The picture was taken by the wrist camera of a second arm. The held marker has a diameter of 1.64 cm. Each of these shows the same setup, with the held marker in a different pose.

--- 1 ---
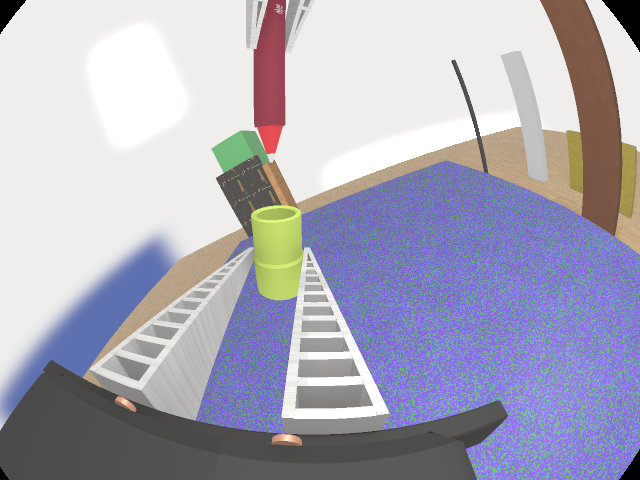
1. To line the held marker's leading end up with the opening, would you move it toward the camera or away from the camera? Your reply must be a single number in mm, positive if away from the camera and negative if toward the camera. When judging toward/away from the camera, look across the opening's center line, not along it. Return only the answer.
-2.1

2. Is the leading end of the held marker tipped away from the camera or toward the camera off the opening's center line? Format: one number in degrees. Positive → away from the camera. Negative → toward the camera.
0

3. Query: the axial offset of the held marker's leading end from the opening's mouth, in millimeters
28.3

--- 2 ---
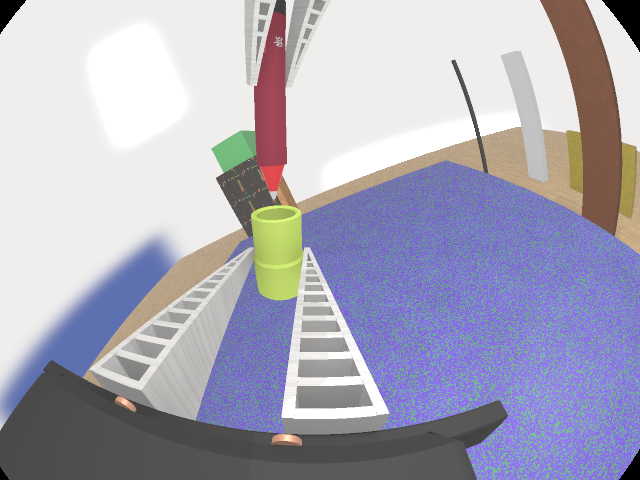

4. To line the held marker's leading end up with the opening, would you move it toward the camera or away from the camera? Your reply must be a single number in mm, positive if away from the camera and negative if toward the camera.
-2.6

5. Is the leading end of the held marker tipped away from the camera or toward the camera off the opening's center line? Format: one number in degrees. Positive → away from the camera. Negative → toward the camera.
0

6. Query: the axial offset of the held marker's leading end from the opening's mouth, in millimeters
7.4

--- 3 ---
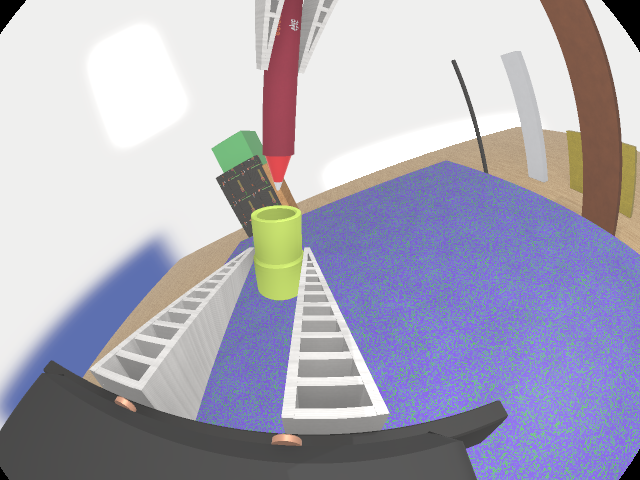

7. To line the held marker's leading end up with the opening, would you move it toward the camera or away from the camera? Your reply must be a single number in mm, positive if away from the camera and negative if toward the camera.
1.5

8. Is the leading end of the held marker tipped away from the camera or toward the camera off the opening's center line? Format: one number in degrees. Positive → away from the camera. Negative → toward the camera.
5

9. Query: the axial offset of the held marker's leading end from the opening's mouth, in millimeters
13.5

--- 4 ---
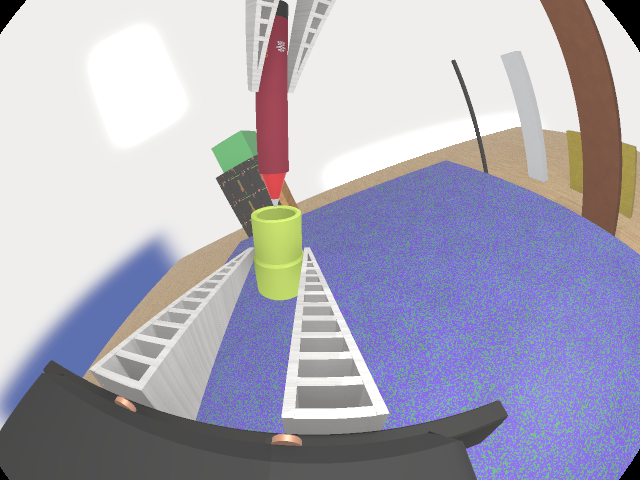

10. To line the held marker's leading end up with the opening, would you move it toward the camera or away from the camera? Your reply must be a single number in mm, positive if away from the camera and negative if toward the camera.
0.0

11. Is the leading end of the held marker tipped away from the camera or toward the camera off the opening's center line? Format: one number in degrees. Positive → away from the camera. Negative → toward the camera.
0

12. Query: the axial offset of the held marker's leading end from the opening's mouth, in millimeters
3.6

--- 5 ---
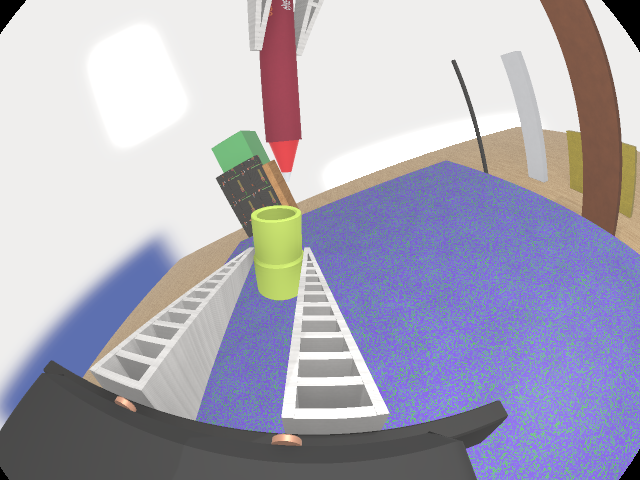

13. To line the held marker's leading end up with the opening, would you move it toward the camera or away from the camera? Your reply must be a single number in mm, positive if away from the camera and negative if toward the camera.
15.4

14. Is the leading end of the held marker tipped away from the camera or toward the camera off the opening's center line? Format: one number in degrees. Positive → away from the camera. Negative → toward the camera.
0

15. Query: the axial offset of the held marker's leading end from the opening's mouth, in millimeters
20.5

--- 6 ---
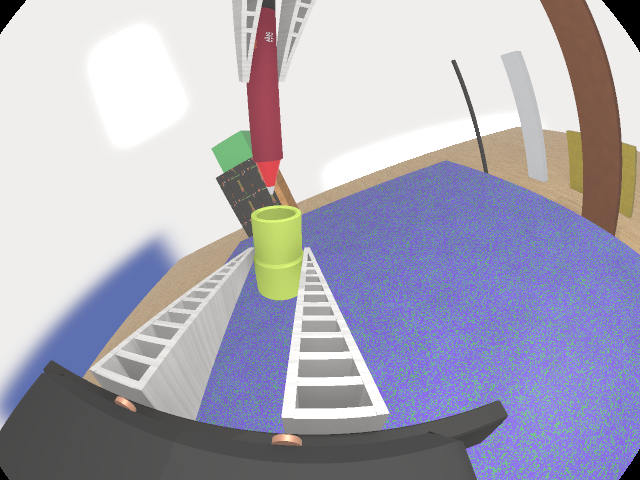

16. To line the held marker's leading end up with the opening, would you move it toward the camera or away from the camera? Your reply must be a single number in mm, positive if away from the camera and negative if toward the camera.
-3.5

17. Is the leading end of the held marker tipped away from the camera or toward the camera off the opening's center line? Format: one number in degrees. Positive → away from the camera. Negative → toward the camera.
1

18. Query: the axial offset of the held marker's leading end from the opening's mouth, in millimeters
10.0

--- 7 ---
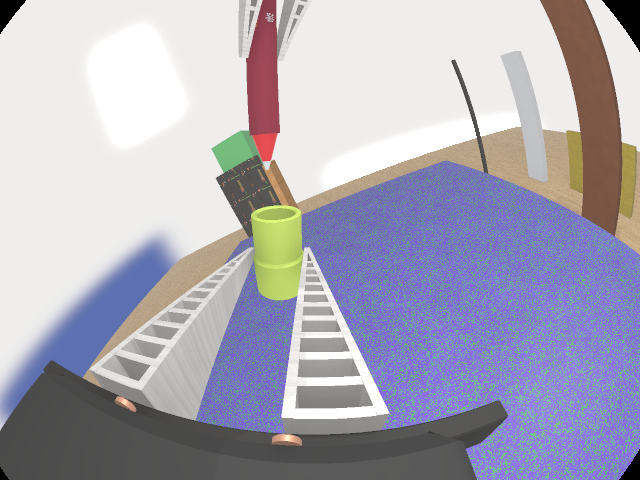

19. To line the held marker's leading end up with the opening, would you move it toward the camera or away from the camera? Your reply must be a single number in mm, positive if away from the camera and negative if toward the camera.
-4.3

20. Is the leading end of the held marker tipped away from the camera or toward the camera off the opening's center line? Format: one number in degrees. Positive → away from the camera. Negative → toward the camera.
0

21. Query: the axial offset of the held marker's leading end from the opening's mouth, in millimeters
24.2

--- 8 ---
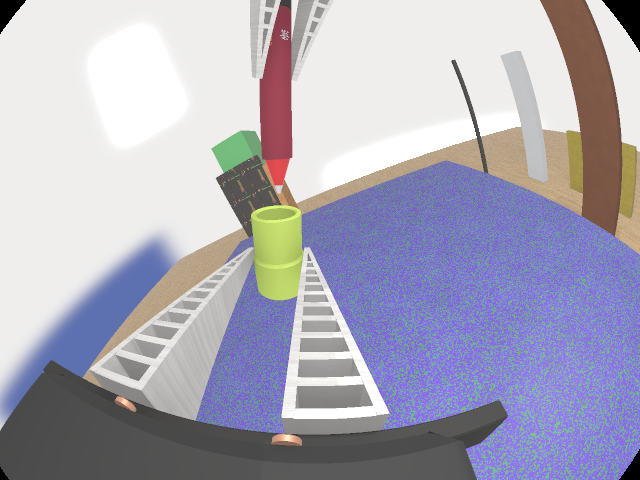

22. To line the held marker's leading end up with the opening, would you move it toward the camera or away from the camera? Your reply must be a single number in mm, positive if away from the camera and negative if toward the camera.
-1.1

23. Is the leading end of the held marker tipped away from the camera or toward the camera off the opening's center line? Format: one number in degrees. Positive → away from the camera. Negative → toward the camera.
0

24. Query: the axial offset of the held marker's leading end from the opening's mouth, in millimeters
10.8
